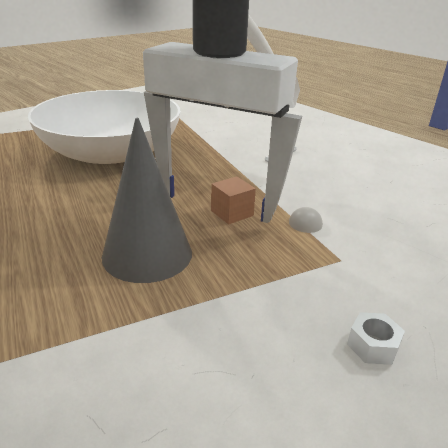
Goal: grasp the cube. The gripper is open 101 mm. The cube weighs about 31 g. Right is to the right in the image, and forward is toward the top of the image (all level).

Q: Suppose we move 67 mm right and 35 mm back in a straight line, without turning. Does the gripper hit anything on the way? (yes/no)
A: yes
